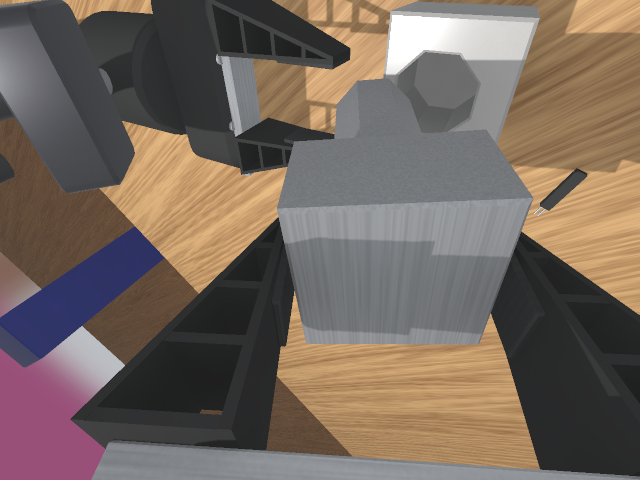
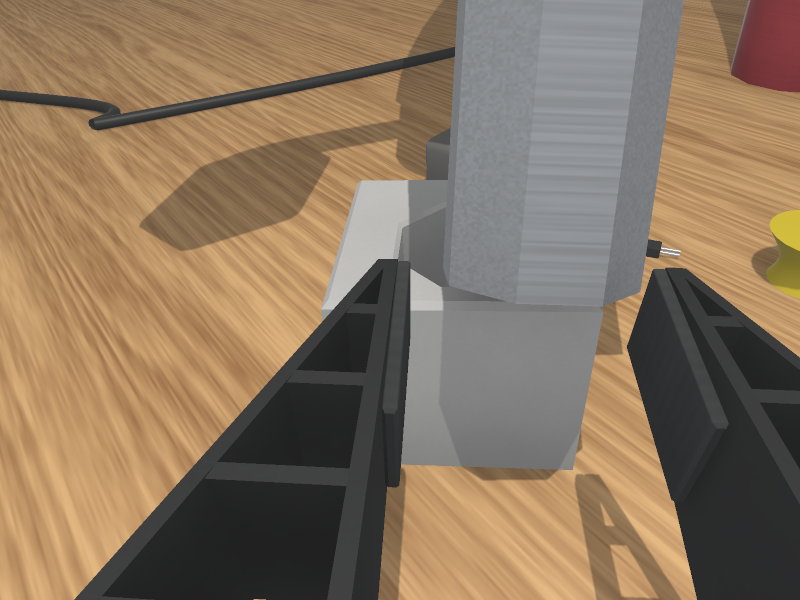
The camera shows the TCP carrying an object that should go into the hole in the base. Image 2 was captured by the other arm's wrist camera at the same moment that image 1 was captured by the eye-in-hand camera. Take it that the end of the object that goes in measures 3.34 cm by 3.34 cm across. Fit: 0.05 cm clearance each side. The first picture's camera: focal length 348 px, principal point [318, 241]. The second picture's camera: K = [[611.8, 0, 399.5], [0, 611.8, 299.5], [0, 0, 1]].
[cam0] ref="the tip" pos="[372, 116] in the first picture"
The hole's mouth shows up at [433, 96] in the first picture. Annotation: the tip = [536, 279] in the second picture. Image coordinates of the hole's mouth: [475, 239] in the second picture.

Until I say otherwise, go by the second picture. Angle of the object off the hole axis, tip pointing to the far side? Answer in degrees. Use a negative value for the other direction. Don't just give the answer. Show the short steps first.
If it were straight, the object would be seen about 55° from end-on
It's seen about 77° from end-on
Its rear end leans 77 - 55 = 22° to the far side, so its tip points to the near side
Answer: -22
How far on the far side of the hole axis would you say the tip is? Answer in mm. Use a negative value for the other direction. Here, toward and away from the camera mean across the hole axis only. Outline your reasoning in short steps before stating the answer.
The second picture: tip at [536, 279], hole at [475, 239]
The first picture: tip at [372, 116], hole at [433, 96]
Let g be the gap along the axis, d the offset away from the second picture's camera, and s the offset to the right in the second picture
s ≈ 12.5 mm
In the second picture it looks -7.0 mm out along the axis: 0.85 g + 0.52 d - 0.03 s = -7.0
In the first picture it looks -18.6 mm across the axis (right is positive): 0.94 d + 0.33 s = -18.6
Solving: g = 7.0 mm, d = -24.2 mm
Answer: -24.2
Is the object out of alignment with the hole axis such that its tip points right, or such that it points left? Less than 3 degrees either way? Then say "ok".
ok
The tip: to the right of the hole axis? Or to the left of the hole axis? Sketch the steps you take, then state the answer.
Tip at [536, 279], hole at [475, 239]
Gap along the axis ≈ 7.0 mm
Pushed straight in, it lands at [532, 309]
Its miss has a component of 60.9 px right
Scale that way ≈ 4.86 px/mm
Offset = 60.9 / 4.86 = 12.5 mm
Answer: right
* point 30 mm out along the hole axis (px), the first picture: [418, 117]
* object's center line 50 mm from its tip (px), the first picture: [379, 169]
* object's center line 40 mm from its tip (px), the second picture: [559, 46]
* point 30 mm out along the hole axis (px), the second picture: [480, 108]
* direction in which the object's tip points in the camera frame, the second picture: [-0.03, 0.96, 0.28]
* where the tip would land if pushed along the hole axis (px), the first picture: [376, 111]
